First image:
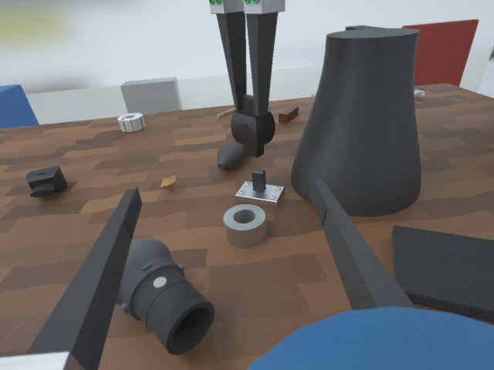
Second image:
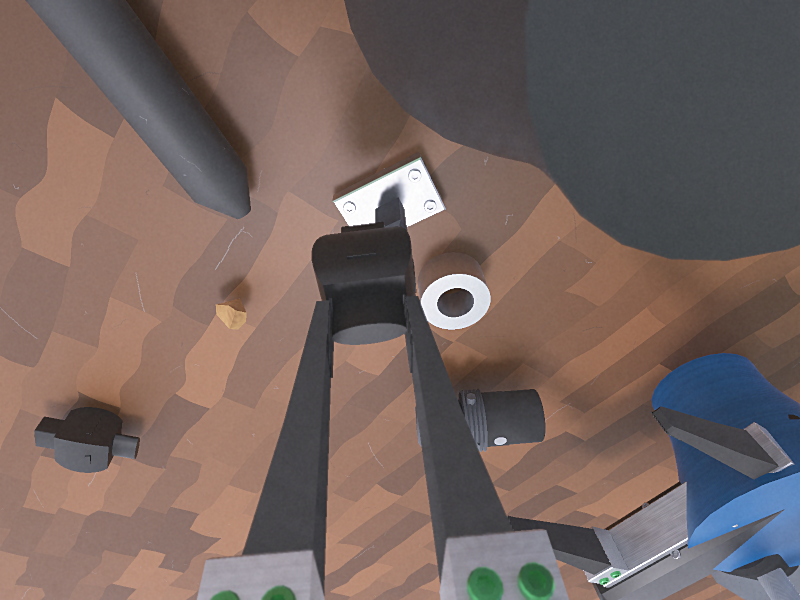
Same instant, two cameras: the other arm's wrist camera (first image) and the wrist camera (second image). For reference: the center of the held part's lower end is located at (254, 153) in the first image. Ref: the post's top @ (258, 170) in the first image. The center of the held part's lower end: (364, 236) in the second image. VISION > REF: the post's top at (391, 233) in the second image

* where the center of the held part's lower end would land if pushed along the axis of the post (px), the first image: (255, 164)
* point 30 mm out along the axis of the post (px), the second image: (394, 275)

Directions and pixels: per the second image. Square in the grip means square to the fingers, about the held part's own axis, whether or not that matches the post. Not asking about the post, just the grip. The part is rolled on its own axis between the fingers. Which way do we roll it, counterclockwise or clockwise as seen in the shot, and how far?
Clockwise, 5°
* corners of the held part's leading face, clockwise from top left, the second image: (340, 226), (384, 220), (387, 245), (345, 251)
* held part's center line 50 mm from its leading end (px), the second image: (368, 324)

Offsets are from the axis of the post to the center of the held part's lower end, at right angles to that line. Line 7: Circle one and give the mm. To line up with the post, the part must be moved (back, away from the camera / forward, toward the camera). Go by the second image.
Back, away from the camera, 5.4 mm
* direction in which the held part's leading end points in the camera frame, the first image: [0.06, 0.83, 0.56]
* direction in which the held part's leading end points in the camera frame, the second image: [-0.09, -0.62, 0.78]
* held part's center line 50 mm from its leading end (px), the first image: (251, 101)

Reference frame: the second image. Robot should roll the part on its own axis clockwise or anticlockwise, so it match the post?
anticlockwise

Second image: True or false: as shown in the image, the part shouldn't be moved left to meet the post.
True
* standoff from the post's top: 11.6 mm
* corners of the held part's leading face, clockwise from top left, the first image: (244, 153), (251, 149), (264, 154), (256, 158)
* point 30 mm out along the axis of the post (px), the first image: (256, 140)
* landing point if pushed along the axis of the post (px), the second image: (364, 221)

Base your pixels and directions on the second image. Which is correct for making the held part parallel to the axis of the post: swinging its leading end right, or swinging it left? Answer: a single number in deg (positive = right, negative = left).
+2

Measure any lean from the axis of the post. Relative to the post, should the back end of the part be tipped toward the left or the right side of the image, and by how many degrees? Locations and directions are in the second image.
Toward the left side, 2 degrees
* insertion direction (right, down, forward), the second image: [-0.05, -0.61, 0.79]

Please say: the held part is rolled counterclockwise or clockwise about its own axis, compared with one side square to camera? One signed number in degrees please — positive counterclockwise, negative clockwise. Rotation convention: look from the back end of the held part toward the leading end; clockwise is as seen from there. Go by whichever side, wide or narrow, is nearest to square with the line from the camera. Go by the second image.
+5

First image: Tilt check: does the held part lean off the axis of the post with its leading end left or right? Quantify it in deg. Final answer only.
left, 1 degree
